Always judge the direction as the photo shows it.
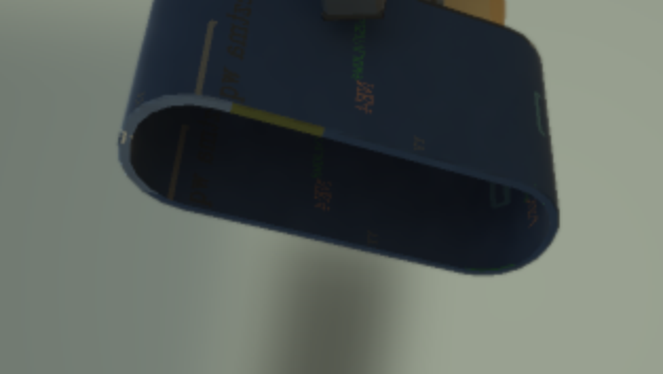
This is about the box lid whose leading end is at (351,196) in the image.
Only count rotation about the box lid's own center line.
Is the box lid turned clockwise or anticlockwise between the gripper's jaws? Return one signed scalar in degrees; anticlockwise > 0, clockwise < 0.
-24.6

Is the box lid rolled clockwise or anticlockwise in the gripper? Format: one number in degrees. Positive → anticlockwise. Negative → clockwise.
-24.6
